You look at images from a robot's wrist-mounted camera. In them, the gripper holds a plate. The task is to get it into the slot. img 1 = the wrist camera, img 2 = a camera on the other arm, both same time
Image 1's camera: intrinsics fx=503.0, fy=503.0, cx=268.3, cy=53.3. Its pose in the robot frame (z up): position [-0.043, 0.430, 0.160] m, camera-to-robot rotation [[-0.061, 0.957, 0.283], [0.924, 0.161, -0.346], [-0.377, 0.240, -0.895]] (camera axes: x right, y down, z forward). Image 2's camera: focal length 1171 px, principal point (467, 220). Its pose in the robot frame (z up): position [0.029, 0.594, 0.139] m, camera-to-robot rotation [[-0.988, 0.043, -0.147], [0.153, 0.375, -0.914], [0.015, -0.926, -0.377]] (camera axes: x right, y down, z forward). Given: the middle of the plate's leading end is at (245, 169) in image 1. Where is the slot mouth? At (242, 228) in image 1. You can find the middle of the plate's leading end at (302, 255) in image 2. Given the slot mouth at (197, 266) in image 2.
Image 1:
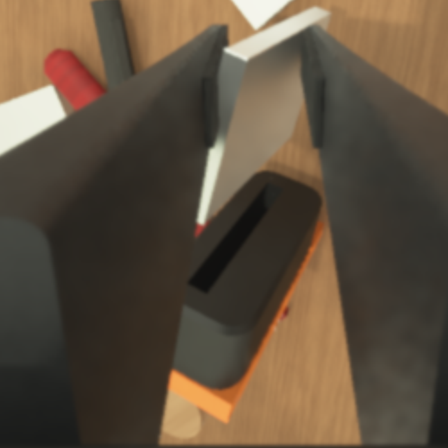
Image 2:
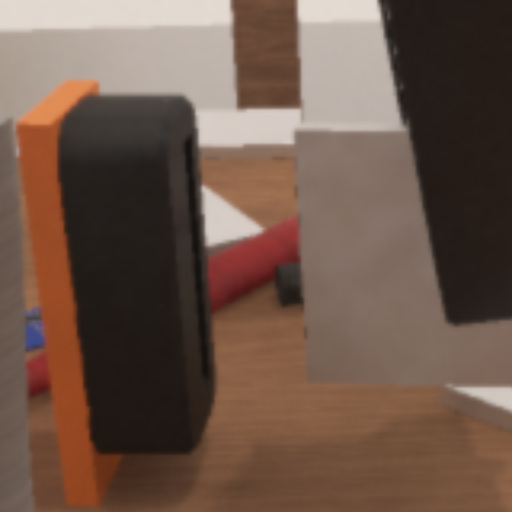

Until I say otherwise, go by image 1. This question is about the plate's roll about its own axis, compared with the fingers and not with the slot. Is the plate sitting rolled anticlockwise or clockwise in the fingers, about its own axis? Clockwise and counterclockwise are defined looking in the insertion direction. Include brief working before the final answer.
Across its leading end, its midline runs from (237, 164) to (254, 173)
Square in the fingers, that would run from (236, 167) to (255, 171)
So it's rolled about 26° clockwise
So: clockwise
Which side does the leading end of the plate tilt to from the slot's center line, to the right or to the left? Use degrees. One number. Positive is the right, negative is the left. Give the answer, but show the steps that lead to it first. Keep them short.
Leading end at (245, 169)
30 mm back along its center line: (274, 73)
If it were straight, that would be at (267, 70)
The difference has a component of 7.4 px to the right
At about 3.92 px/mm, that's 7.4 / 3.92 = 1.9 mm
Its back end leans asin(1.9 / 30) = 4° that way, so its leading end points to the left
So: -4
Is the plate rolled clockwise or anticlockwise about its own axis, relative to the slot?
clockwise
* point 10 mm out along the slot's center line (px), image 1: (248, 200)
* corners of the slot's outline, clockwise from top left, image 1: (267, 182), (283, 188), (207, 294), (185, 283)
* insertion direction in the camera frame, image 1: [-0.20, 0.92, 0.33]
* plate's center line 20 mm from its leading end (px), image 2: (404, 257)
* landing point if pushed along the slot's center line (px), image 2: (199, 254)
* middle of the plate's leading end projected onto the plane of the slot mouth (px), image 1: (233, 228)
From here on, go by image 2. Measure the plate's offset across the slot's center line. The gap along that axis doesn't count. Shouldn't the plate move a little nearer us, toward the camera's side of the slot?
Yes
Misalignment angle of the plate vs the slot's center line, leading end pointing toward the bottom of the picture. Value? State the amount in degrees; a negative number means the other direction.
0
